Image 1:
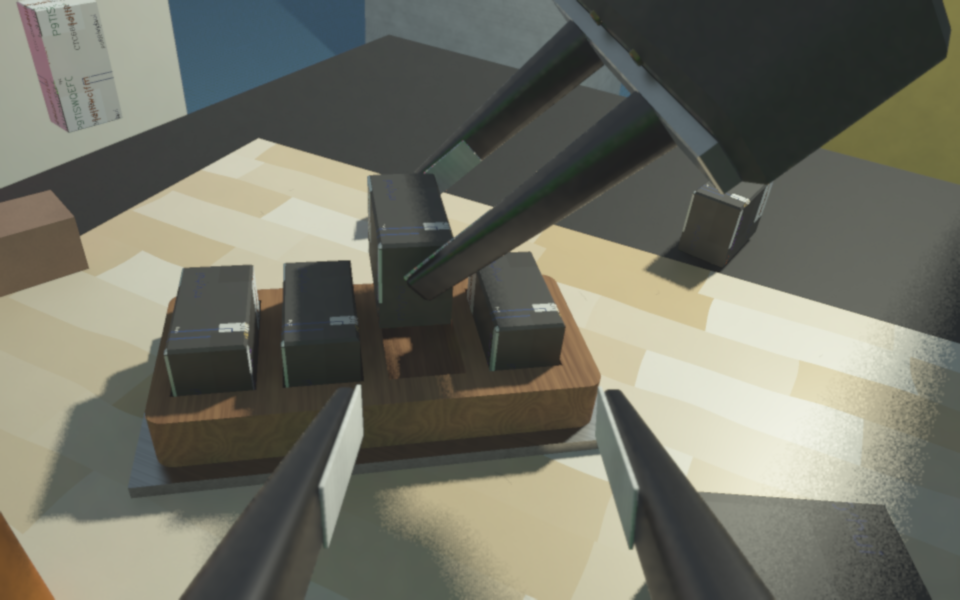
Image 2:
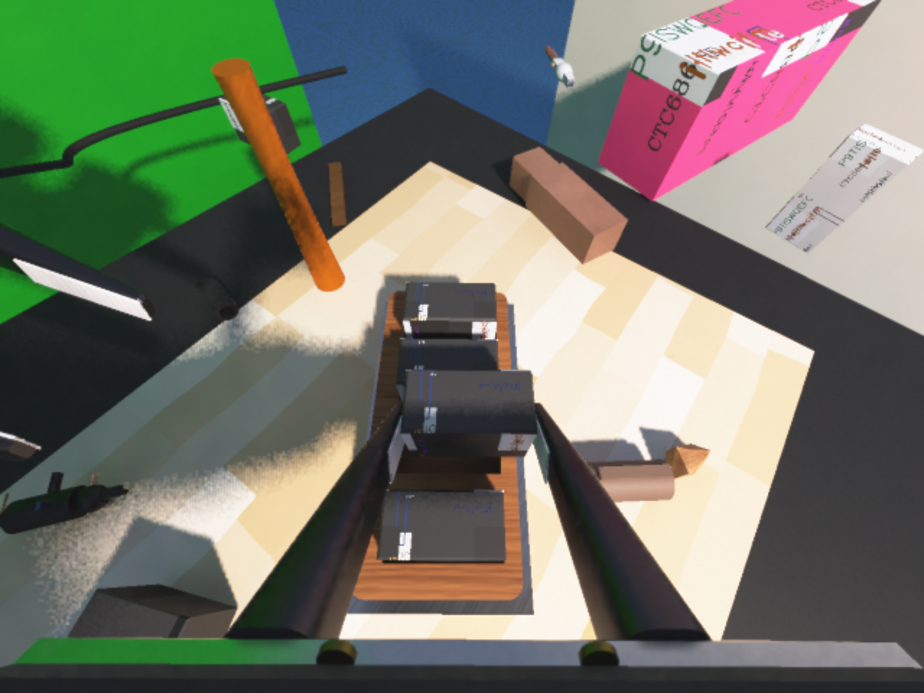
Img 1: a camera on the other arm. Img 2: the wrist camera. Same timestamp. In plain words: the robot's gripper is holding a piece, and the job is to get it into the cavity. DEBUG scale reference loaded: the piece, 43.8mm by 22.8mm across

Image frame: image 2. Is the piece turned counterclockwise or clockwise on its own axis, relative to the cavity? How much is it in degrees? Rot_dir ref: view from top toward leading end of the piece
0 degrees

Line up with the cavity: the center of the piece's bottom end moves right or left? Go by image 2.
left

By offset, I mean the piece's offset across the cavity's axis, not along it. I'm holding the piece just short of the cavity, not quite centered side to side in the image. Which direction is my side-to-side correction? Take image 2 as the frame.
Leftward.

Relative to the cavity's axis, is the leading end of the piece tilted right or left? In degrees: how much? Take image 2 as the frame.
right, 1 degree

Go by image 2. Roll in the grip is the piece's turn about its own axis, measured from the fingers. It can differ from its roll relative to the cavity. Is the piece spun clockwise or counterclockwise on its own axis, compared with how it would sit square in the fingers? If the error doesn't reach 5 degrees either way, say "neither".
neither

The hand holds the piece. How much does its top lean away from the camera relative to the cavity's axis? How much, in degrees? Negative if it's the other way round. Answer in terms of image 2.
0

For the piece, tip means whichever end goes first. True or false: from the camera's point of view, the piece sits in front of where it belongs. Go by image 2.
False

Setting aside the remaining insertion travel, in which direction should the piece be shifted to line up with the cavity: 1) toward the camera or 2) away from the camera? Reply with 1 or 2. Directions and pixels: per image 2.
1
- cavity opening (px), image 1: [418, 330]
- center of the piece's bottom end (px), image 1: [407, 287]
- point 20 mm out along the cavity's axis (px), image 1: [420, 283]
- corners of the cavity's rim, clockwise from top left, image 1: [376, 293], [443, 289], [466, 373], [389, 379]
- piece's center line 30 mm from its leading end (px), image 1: [408, 211]
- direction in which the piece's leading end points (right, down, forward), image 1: [-0.08, 0.79, 0.61]
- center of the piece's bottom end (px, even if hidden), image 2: [468, 429]
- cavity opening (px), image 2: [447, 444]
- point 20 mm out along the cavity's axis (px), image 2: [445, 430]
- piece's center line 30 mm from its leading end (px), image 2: [469, 401]
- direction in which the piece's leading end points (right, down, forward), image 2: [0.00, 0.48, 0.88]
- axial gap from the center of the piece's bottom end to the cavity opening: 12 mm
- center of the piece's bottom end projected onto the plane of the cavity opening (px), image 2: [468, 437]
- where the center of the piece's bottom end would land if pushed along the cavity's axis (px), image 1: [406, 315]

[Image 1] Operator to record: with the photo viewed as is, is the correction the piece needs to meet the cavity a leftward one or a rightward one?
Rightward

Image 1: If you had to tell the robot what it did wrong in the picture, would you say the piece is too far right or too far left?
I'd say it's too far left.
